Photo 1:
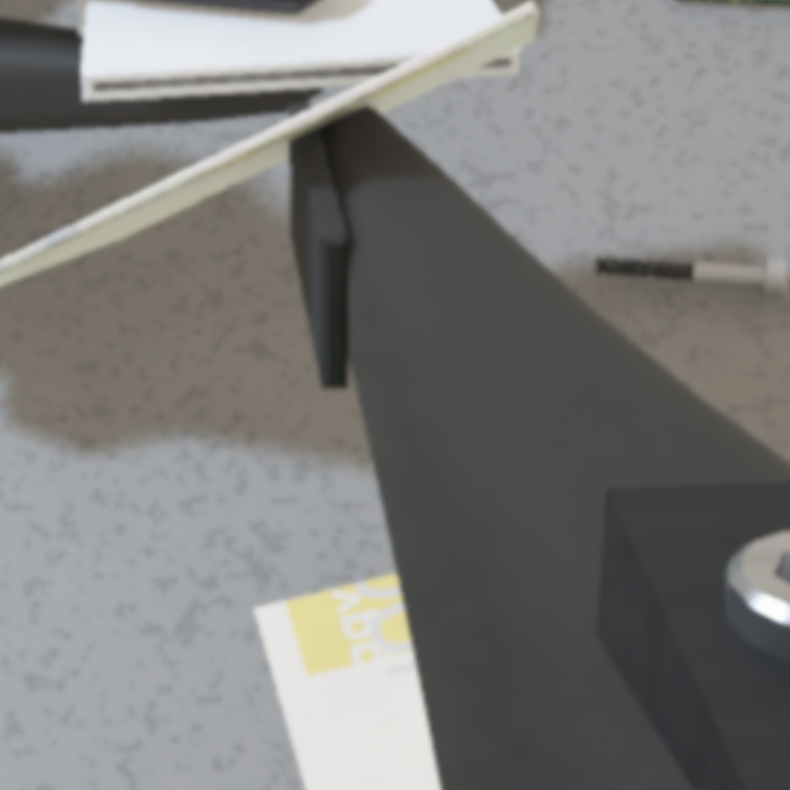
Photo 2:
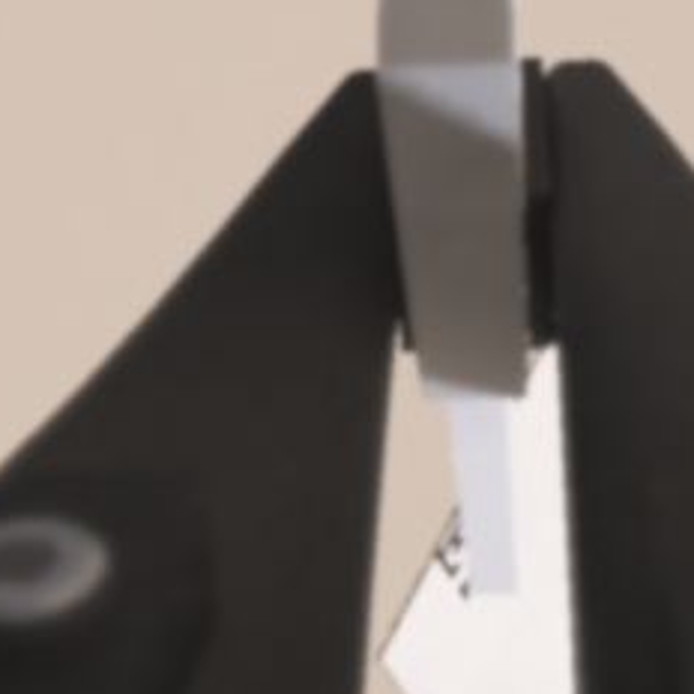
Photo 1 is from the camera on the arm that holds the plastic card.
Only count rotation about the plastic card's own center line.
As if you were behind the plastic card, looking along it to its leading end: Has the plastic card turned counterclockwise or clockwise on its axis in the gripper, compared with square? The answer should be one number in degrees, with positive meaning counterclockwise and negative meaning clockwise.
23.0
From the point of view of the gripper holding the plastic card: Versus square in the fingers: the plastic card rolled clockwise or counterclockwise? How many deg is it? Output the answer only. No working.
Counterclockwise, 23.0°
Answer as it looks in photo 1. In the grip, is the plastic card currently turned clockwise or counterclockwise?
Counterclockwise
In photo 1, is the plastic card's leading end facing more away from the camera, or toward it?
Away
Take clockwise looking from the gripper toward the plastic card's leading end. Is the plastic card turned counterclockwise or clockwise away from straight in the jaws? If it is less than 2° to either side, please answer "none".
Counterclockwise
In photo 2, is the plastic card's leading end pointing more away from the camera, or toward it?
Toward
